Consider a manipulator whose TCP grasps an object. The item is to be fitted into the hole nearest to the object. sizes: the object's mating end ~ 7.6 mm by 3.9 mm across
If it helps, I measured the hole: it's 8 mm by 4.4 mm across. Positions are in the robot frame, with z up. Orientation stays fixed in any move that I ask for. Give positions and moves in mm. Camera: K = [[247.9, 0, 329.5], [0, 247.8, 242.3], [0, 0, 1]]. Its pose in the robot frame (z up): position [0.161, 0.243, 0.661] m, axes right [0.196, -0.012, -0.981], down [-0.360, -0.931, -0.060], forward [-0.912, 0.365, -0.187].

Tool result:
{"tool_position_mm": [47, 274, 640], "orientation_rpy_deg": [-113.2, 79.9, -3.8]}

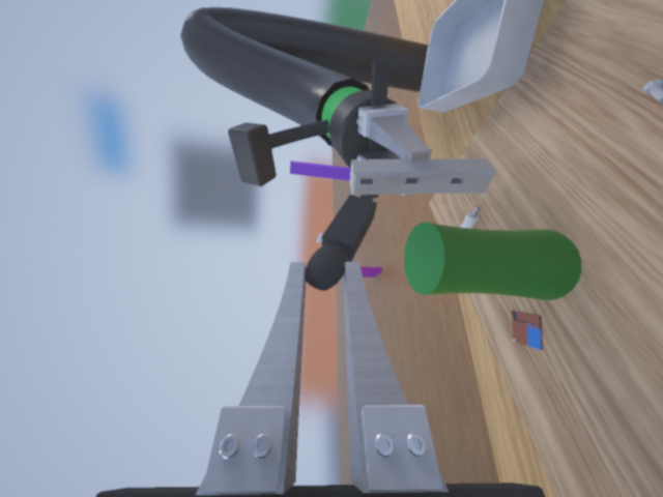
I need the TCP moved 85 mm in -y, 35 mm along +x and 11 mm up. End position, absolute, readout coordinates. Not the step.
[82, 189, 651]
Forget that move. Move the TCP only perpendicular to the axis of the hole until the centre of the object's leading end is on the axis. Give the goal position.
[51, 275, 640]
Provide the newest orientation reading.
[-113.2, 79.9, -3.8]
